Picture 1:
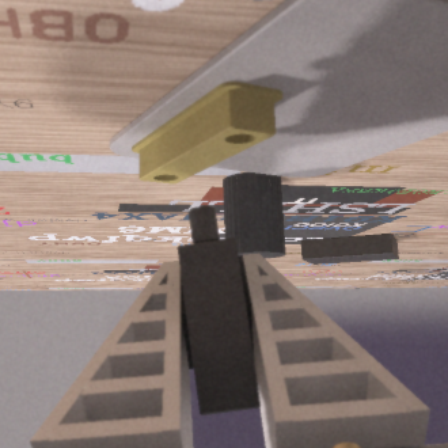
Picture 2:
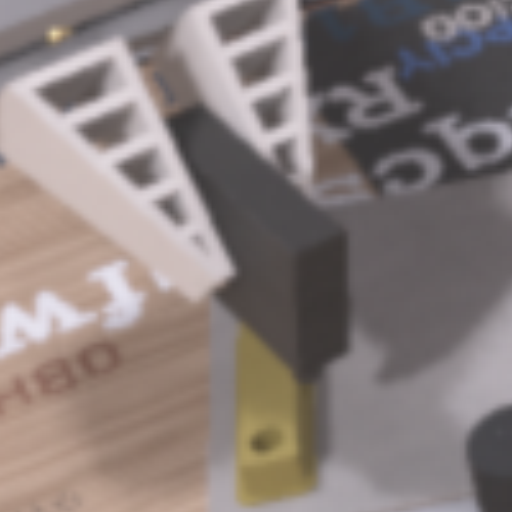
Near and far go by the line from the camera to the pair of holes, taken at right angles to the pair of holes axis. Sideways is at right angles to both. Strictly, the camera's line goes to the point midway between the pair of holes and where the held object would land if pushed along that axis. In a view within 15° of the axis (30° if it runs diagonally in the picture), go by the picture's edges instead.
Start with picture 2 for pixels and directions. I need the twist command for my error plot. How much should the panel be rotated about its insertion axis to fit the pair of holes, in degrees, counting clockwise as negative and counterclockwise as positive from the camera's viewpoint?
-31°

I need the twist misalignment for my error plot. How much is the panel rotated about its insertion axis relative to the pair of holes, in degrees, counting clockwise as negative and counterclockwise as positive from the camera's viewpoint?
31°

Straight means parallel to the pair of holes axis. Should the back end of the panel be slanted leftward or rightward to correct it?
It should be slanted leftward.

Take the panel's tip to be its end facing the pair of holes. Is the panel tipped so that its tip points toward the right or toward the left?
Its tip points toward the left.

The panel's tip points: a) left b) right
a
